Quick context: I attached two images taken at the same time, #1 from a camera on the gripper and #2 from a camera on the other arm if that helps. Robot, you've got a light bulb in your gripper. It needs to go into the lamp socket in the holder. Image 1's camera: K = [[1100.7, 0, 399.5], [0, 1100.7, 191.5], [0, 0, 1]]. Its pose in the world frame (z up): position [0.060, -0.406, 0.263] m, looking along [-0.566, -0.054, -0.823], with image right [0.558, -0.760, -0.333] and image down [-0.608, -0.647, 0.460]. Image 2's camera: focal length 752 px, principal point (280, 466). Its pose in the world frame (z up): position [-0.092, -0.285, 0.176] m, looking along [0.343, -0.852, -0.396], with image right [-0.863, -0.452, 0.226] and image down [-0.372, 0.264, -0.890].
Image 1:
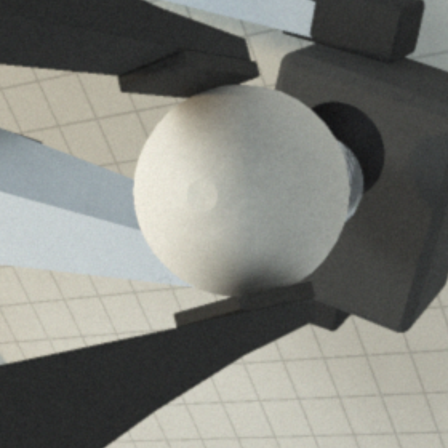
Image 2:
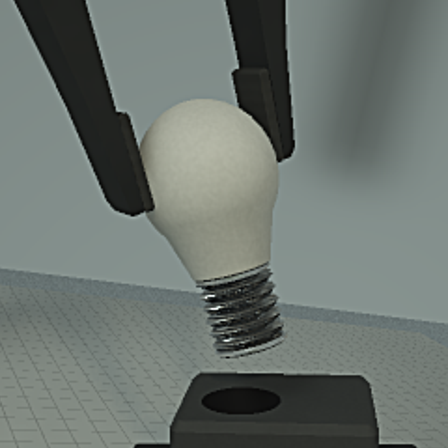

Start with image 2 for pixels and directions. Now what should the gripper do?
Swing the light bulb's rear end 14° right and 3° towards the camera, pivoting on its leading end. Shift the light bulb 2.0 mm left and 1.3 mm towards the camera. Then slide it straight in.
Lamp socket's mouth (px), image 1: (337, 151)
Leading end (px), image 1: (317, 183)
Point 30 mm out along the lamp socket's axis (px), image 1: (247, 206)
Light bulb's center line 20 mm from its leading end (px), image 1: (269, 188)
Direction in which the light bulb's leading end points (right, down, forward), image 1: [0.21, -0.04, 0.98]
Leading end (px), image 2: (251, 345)
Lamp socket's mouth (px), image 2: (241, 400)
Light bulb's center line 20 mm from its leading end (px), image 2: (222, 234)
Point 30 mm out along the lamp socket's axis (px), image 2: (238, 232)
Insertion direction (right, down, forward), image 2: [-0.01, 0.91, 0.42]
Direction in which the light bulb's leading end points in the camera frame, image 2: [0.24, 0.90, 0.38]
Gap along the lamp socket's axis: 10.0 mm
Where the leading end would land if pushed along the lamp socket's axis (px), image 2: (252, 397)
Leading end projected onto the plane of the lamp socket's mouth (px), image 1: (343, 166)
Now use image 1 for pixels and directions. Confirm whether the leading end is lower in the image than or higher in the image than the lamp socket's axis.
Lower
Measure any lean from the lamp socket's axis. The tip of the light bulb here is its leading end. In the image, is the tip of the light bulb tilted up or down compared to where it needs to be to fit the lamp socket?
down
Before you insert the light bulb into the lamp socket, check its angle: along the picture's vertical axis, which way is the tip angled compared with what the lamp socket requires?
Down
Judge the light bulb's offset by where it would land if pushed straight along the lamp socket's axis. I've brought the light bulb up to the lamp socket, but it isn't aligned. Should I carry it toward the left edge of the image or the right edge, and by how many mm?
The left edge, 0.9 mm
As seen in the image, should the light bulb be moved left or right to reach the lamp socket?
Left
